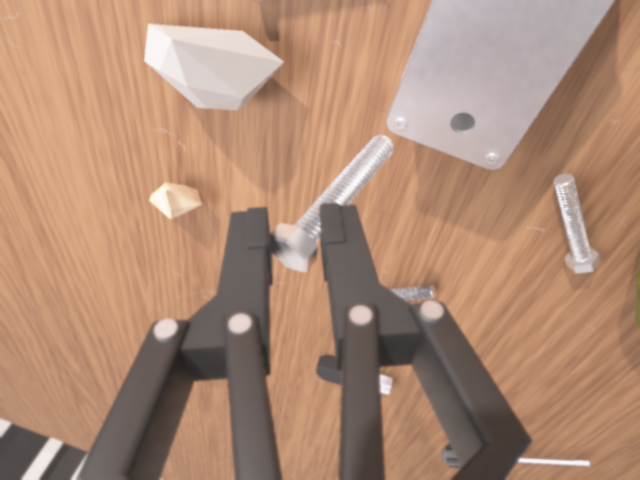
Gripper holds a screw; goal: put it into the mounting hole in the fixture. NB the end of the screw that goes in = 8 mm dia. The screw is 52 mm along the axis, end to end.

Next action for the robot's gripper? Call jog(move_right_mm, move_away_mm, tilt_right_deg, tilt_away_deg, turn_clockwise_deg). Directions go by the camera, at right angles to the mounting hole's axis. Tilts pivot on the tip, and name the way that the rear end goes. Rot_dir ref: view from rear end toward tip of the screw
jog(23.6, 1.7, 18, -9, 0)
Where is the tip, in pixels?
(383, 144)
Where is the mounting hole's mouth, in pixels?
(462, 123)
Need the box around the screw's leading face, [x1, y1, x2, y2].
[373, 134, 394, 154]
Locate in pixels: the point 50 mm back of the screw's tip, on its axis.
(290, 250)
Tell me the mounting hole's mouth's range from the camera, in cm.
18.1 cm
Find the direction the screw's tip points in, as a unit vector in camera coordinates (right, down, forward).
[0.56, -0.67, 0.48]
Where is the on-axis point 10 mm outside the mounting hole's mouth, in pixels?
(460, 138)
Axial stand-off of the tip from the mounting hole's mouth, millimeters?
25.7 mm
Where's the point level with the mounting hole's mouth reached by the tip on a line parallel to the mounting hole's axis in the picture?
(397, 105)
